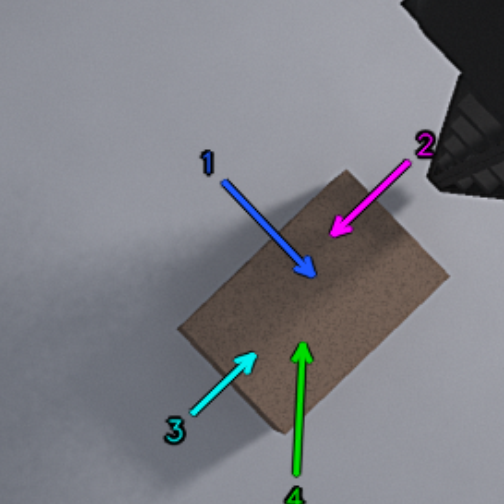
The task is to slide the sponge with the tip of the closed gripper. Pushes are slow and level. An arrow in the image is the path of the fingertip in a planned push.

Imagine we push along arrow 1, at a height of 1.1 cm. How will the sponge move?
It slides, and turns clockwise by about 10° (seen from above).
